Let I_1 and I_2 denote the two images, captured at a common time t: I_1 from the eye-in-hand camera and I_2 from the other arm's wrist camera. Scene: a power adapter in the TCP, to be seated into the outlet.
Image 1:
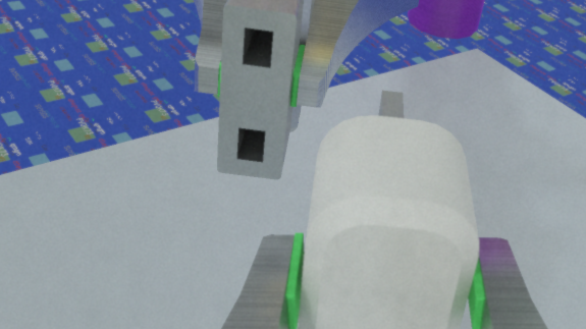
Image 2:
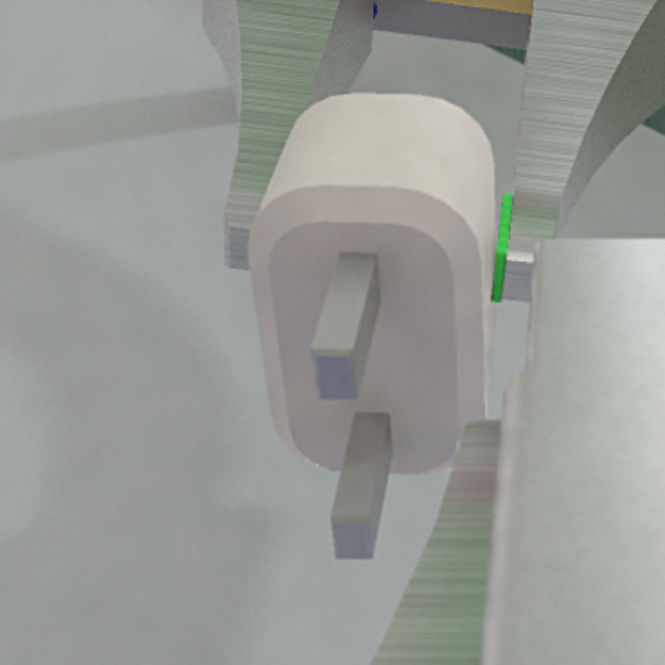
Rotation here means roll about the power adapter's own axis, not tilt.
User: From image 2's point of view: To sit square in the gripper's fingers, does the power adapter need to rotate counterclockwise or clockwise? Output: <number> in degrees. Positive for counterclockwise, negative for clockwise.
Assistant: -6.4
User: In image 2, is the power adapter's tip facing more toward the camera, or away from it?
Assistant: toward
